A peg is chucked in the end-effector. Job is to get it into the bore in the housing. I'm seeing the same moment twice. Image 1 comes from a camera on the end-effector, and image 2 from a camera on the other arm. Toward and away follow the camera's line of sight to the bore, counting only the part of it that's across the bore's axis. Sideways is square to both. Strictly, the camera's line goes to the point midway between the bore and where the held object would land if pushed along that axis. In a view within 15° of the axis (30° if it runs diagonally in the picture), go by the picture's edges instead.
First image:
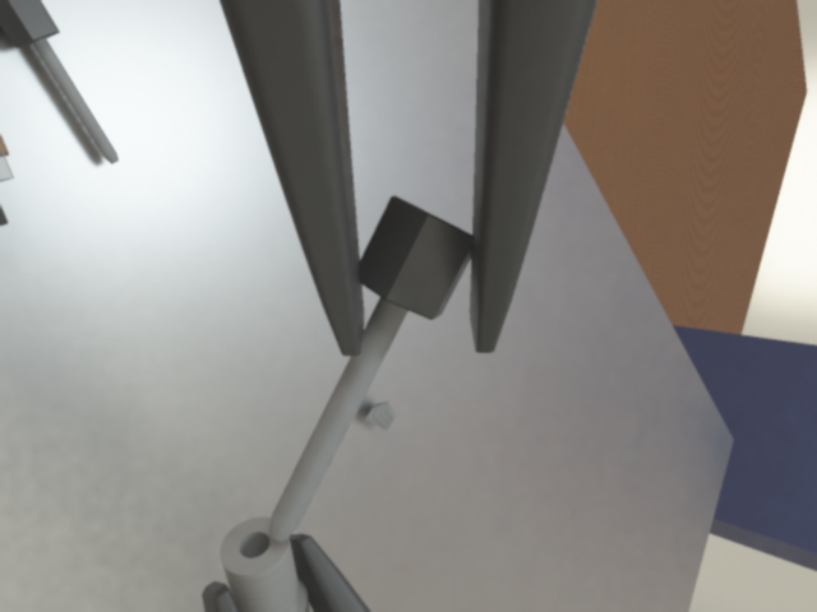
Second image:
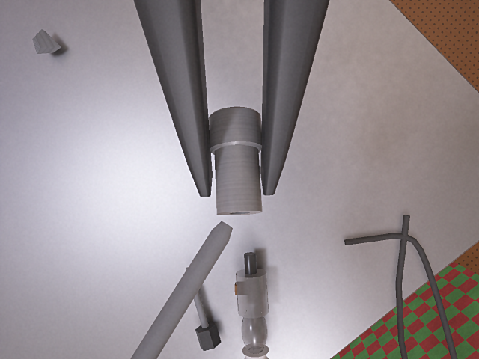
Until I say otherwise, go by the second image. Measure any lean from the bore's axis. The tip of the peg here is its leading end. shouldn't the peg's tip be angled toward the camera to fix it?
yes

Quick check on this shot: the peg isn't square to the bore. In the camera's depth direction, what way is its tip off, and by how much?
Away from the camera, 4.6°

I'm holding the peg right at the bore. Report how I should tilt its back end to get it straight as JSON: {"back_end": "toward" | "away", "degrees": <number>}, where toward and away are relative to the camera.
{"back_end": "away", "degrees": 4.6}

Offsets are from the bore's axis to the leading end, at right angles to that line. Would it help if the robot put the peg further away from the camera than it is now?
Yes

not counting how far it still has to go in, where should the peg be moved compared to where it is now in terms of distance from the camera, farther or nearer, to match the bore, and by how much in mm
farther, 4.0 mm

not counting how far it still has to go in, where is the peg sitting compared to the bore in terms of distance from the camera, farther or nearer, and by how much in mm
nearer, 4.0 mm

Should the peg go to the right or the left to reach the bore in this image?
The right

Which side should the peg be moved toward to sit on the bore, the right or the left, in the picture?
right

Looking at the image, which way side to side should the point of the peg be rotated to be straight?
Left

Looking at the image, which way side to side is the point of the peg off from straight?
Right

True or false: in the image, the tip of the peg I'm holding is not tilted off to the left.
True
